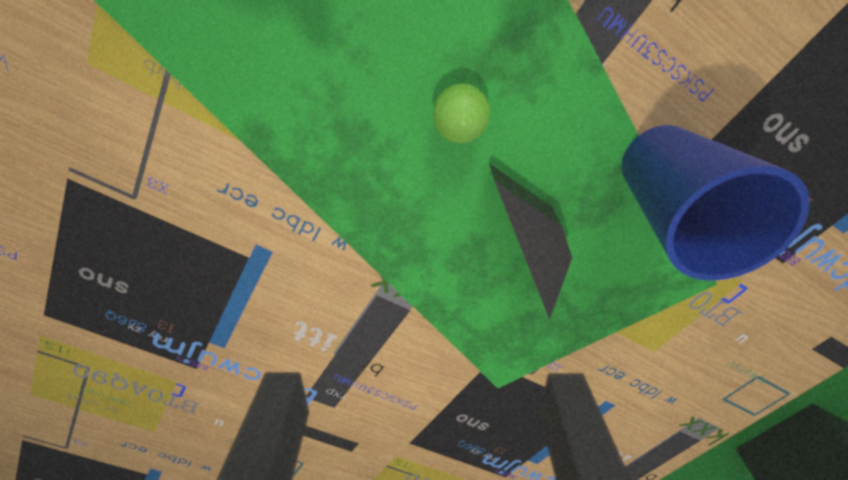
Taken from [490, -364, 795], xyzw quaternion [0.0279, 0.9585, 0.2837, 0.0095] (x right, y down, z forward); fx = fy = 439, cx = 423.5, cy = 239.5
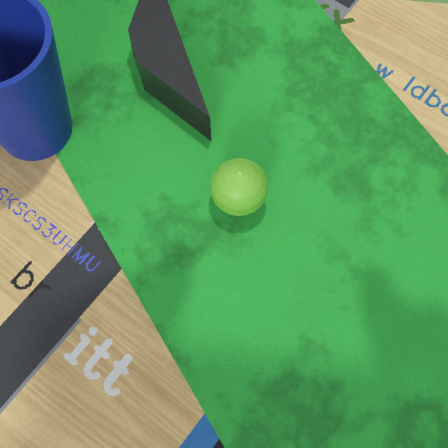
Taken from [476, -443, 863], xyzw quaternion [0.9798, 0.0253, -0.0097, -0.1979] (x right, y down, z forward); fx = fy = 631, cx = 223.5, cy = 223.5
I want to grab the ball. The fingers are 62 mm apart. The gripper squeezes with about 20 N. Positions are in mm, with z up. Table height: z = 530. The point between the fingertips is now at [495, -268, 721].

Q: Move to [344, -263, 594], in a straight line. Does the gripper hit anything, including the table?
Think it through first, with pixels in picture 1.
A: Path of the gripper's tip: [424, 394] to [728, 175]
Height above the table: 191 mm to 64 mm
After 166 mm, a finger hits the cup at [795, 180].
Answer: Yes.

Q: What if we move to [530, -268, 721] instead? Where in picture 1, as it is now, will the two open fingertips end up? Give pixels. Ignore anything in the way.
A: [174, 398] and [409, 399]

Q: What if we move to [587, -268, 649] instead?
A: [123, 253] and [276, 253]

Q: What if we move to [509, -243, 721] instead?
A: [278, 449] and [490, 450]

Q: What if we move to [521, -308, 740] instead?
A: [89, 339] and [439, 340]
